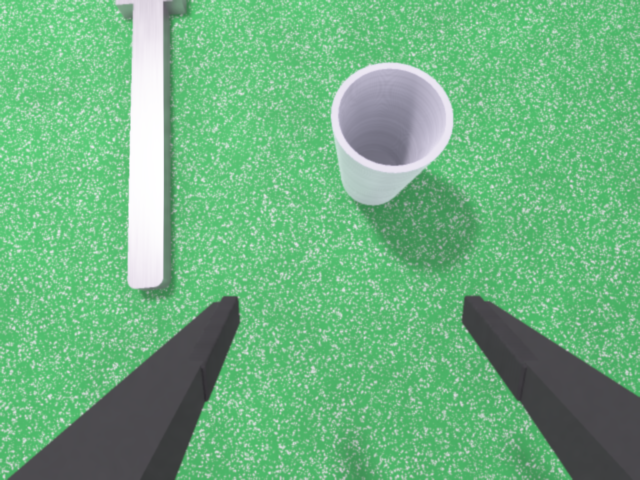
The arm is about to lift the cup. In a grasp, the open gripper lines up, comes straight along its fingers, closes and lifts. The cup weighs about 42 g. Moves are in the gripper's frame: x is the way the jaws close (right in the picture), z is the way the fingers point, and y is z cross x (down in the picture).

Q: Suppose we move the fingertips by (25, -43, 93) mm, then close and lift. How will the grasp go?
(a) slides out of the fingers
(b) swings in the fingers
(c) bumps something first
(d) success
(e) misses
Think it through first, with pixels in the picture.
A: Open fingertips: (316, 155) and (455, 154)
Their height above the table: 60 mm
Way in: clear.
The fingers overlap it by 23 mm from their tips.
Width at the pads: 53 mm
Once gripped, the pads press on it about 20° from head-on.
Weight: about 42 g
Center of mass: (379, 152)
The pads can hold that.
Answer: d

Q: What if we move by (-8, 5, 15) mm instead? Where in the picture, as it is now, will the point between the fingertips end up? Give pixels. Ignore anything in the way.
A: (325, 303)

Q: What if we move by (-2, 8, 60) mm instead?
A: (336, 266)

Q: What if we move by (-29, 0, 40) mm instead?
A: (278, 266)

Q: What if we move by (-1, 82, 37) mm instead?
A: (339, 423)
